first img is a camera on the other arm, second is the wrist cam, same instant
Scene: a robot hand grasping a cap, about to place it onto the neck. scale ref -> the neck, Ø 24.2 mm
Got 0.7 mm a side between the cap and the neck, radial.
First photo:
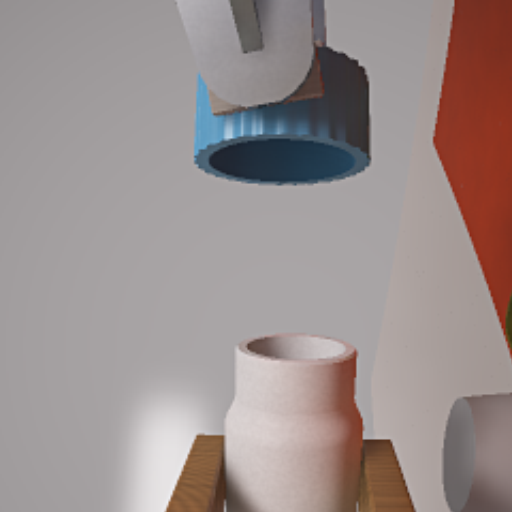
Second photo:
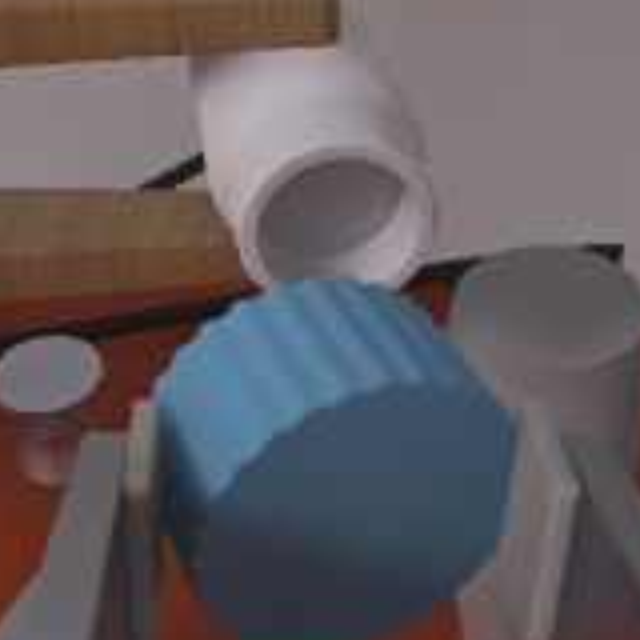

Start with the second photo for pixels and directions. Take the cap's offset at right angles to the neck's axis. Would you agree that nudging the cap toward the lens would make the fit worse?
Yes
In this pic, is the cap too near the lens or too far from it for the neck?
Too near
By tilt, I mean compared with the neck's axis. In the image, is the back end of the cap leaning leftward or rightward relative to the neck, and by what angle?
Rightward, 13°
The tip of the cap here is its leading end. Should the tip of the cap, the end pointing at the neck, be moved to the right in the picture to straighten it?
Yes
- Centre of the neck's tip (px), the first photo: [296, 346]
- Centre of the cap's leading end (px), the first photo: [282, 162]
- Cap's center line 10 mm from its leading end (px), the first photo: [282, 110]
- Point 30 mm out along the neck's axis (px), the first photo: [300, 193]
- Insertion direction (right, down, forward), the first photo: [-0.02, 0.97, 0.24]
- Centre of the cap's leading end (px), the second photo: [297, 418]
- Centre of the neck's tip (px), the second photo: [339, 231]
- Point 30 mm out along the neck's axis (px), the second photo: [390, 393]
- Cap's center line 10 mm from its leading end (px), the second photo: [339, 485]
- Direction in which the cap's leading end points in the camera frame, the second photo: [-0.33, -0.45, 0.83]
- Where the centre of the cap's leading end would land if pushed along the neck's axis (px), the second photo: [254, 219]
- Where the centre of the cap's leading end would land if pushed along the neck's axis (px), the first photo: [278, 358]
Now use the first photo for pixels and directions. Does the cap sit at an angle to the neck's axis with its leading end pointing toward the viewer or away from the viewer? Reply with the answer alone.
Toward
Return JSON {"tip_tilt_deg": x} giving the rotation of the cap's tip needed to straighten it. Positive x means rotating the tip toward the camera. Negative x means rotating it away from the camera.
{"tip_tilt_deg": -13}
